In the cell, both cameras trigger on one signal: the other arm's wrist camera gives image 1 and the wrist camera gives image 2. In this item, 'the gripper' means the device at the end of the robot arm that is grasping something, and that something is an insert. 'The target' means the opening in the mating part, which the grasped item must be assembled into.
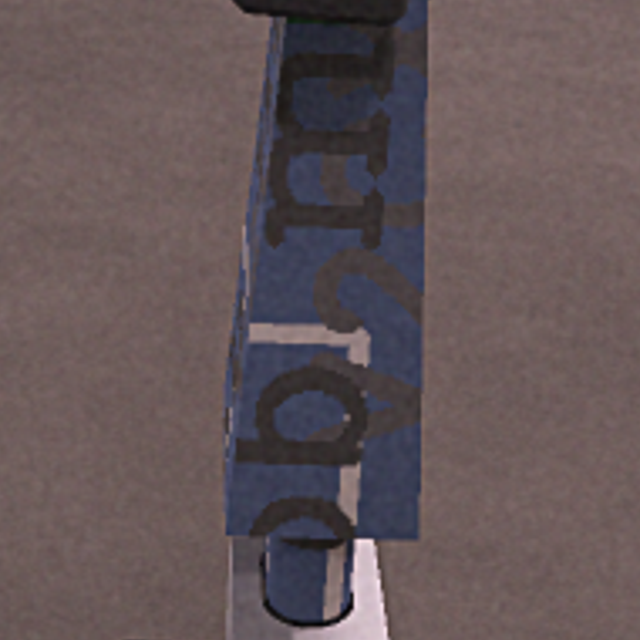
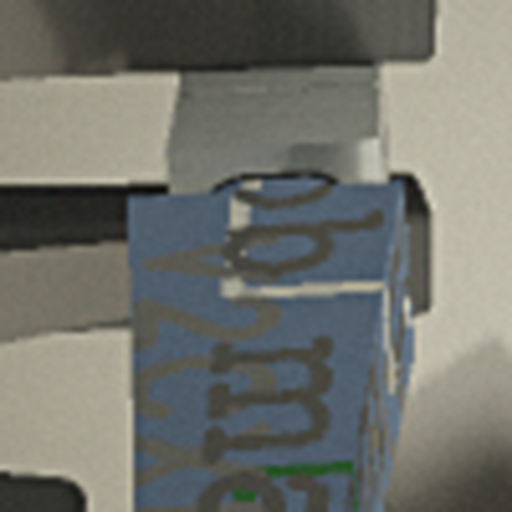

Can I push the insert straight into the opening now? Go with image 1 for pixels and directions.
Yes. It's lined up and straight, so slide it straight in.
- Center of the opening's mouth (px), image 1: (306, 581)
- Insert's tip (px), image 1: (306, 579)
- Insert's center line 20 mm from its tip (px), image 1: (327, 293)
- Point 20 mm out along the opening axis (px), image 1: (327, 295)
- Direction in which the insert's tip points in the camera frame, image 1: [-0.05, 0.91, 0.42]
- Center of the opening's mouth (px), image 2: (278, 216)
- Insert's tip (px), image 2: (277, 216)
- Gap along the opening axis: 0 mm
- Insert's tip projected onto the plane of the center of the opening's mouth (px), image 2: (277, 215)
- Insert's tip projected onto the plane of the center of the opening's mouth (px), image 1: (306, 581)
